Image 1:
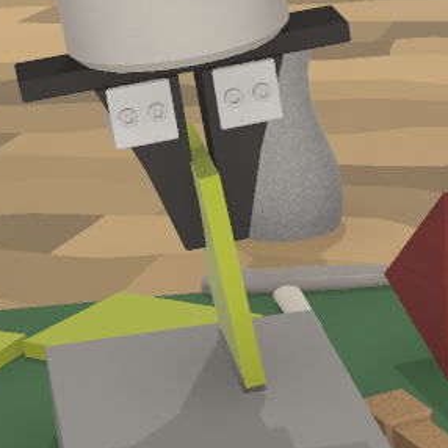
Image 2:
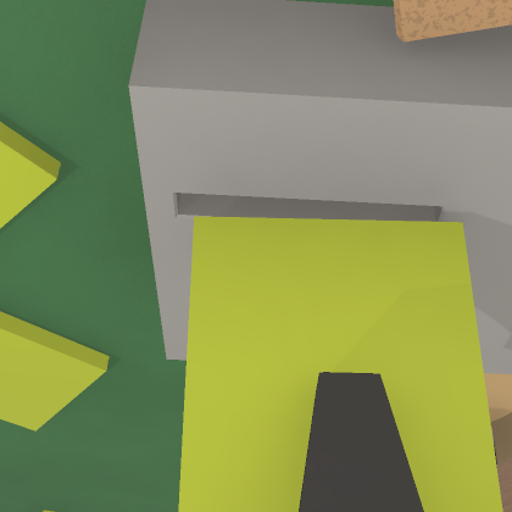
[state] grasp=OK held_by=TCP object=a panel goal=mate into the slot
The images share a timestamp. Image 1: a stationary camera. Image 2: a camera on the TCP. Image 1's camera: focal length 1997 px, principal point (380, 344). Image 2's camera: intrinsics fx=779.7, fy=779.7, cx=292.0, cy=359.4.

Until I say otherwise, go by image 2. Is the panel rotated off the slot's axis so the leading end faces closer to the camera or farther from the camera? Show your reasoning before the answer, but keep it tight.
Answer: Leading end at (328, 227)
30 mm back along its center line: (334, 363)
If it were straight, that would be at (330, 352)
The difference has a component of 11.7 px farther from the camera
At about 3.16 px/mm, that's 11.7 / 3.16 = 3.7 mm
Its tail end leans asin(3.7 / 30) = 7° that way, so its leading end points closer to the camera
So: Closer

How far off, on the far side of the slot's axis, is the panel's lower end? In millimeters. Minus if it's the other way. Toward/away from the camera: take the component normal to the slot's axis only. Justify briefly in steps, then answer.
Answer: Image 2: leading end at (328, 227), slot at (309, 212)
Image 1: leading end at (241, 351), slot at (240, 358)
Let g be the gap along the axis, d the offset away from image 2's camera, and s the offset to the right in image 2
s ≈ 3.7 mm
In image 2 it looks 2.8 mm out along the axis: 0.71 g + 0.7 d - 0.01 s = 2.8
In image 1 it looks 2.1 mm out along the axis: 0.93 g - 0.08 d - 0.36 s = 2.1
Solving: g = 3.7 mm, d = 0.3 mm
So: 0.3

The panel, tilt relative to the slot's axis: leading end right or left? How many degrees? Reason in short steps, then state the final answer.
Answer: Leading end at (328, 227)
30 mm back along its center line: (334, 363)
If it were straight, that would be at (330, 352)
The difference has a component of 4.2 px right
At about 5.64 px/mm, that's 4.2 / 5.64 = 0.7 mm
Its tail end leans asin(0.7 / 30) = 1° that way, so its leading end points left
So: Left, 1°

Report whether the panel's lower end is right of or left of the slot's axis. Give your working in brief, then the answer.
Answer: Leading end at (328, 227), slot at (309, 212)
Gap along the axis ≈ 3.7 mm
Pushed straight in, it lands at (328, 213)
Its miss has a component of 18.8 px right
Scale that way ≈ 5.02 px/mm
Offset = 18.8 / 5.02 = 3.7 mm
So: Right

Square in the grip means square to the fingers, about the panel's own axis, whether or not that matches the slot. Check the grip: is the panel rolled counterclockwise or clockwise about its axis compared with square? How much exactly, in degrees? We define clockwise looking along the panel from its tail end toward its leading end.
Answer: 0°
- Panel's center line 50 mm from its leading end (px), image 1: (204, 192)
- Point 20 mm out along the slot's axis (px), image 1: (234, 294)
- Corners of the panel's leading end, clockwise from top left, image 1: (218, 321), (236, 316), (266, 383), (246, 388)
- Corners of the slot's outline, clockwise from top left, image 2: (175, 194), (443, 208), (436, 229), (177, 216)
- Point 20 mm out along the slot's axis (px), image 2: (309, 290)
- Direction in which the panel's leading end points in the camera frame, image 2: [-0.01, -0.89, 0.45]
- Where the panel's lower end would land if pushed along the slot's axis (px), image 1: (242, 363)
